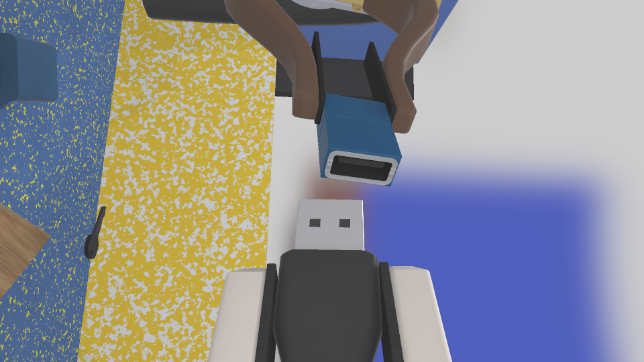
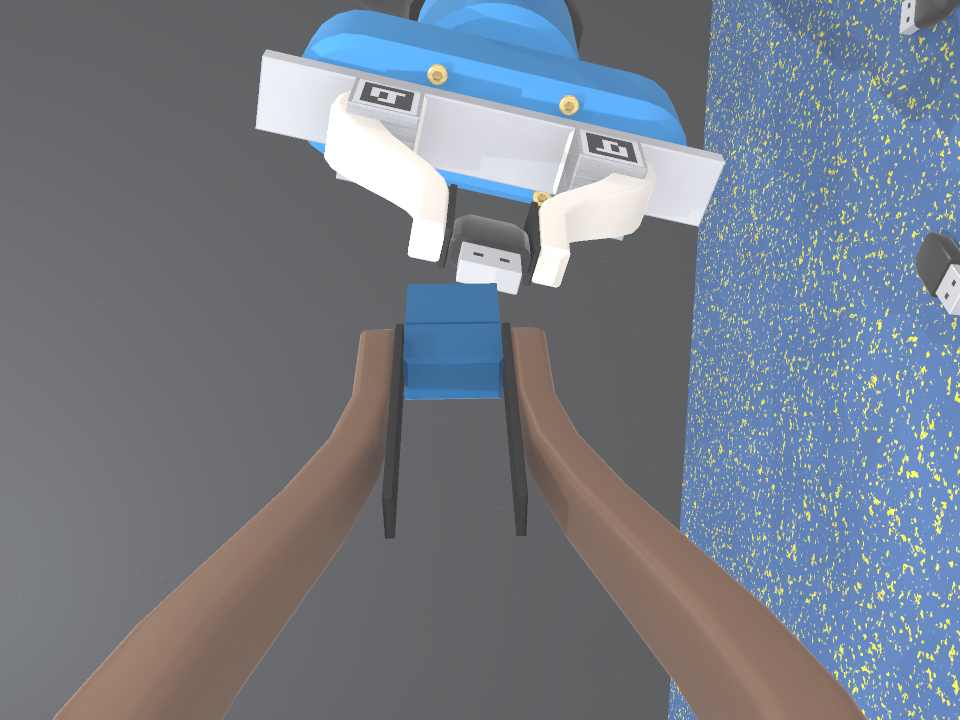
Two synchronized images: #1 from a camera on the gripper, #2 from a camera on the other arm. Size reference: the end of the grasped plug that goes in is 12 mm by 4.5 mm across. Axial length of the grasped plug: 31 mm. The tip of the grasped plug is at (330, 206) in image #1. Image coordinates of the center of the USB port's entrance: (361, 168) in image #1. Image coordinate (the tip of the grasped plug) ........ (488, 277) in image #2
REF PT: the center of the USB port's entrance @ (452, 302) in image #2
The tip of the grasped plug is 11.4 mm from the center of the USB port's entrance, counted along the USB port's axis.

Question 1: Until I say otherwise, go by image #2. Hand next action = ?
Tilt the grasped plug's rear end 2 degrees left and 10 degrees toward the camera, pivoting on its tip. Turn it 13 degrees clockwise, as seen from its rear end. Move the grasped plug 7 mm left and 2 mm toward the camera. Then slide it straight in.
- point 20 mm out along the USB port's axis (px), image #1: (374, 237)
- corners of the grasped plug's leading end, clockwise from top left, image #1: (298, 198), (362, 198), (361, 213), (299, 213)
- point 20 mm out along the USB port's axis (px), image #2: (451, 249)
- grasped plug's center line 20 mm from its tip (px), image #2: (489, 245)
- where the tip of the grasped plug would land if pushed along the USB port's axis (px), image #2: (491, 309)
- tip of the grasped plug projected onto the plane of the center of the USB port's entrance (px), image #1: (327, 169)
